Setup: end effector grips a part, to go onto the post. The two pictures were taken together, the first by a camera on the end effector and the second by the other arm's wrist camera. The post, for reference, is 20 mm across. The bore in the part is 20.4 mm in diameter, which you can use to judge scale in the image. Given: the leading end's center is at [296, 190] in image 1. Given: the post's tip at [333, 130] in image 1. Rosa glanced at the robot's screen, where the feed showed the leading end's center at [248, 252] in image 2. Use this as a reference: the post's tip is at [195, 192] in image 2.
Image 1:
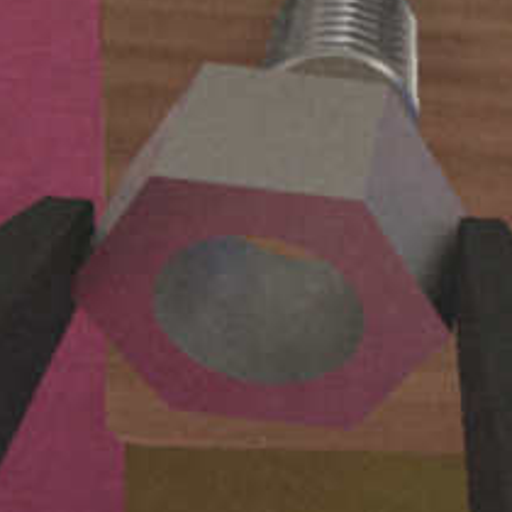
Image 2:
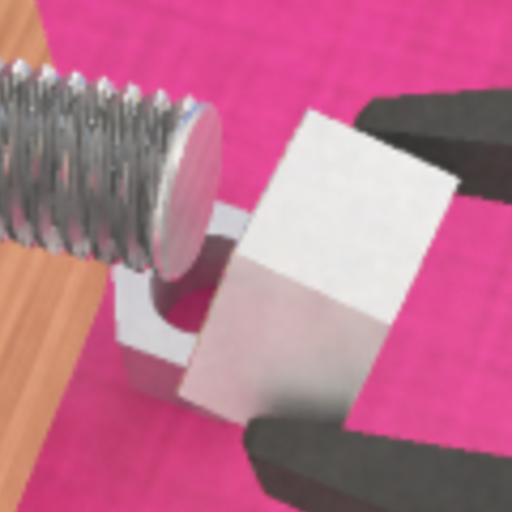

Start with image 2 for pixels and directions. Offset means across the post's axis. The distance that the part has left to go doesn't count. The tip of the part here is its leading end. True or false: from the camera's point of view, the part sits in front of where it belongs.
False
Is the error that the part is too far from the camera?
Yes
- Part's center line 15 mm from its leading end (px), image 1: [263, 297]
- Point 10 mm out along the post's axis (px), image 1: [327, 173]
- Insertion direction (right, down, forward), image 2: [-0.96, -0.23, 0.16]
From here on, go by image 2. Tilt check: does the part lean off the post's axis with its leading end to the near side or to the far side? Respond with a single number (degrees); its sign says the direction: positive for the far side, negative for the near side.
-8
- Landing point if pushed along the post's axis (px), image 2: [189, 239]
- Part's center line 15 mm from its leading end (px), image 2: [375, 312]
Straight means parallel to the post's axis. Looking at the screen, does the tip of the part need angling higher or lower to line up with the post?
Lower
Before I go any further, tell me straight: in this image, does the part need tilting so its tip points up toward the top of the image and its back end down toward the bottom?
No
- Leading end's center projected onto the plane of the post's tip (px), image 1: [302, 161]
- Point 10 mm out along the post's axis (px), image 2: [285, 212]
